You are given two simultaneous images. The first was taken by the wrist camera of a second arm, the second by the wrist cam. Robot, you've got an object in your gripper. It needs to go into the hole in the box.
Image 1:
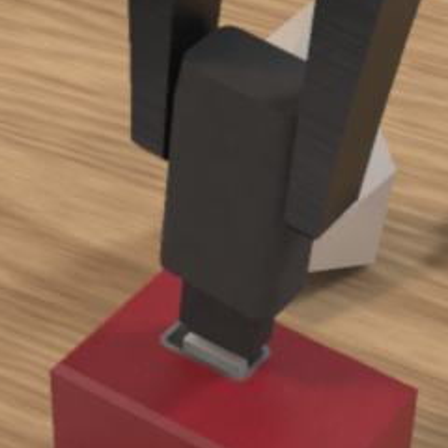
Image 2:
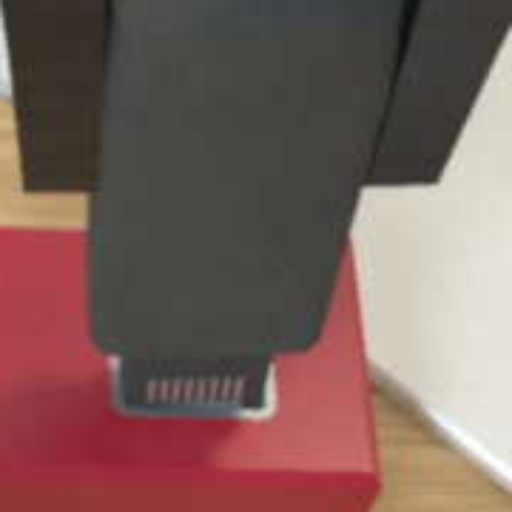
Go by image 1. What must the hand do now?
Swing the object's back end 4.2 degrees to the left and 2.9 degrees further from the camera, pivoting on its tip. Shift the object 1.3 mm to the left and 0.7 mm nearer to the camera. Then push it straight in.

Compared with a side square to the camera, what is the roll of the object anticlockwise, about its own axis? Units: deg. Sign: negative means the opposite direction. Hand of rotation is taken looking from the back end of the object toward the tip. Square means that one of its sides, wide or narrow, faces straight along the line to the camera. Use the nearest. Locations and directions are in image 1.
-29.2
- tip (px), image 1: (224, 329)
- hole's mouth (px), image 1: (215, 345)
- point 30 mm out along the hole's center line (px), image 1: (219, 187)
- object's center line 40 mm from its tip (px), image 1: (253, 120)
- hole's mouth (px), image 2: (192, 376)
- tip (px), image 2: (190, 373)
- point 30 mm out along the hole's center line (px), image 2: (260, 165)
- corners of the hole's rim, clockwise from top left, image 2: (118, 343), (261, 347), (267, 410), (121, 407)
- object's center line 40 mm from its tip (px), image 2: (239, 58)
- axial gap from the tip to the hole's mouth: 2.7 mm
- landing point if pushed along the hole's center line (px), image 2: (185, 389)
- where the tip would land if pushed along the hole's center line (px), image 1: (224, 342)

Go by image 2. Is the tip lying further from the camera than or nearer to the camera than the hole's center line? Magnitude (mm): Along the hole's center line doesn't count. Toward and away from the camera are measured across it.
nearer, 1.5 mm

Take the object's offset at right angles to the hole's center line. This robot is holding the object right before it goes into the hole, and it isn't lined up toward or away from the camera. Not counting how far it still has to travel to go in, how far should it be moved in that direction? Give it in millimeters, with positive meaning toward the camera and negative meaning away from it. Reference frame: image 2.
-1.5 mm
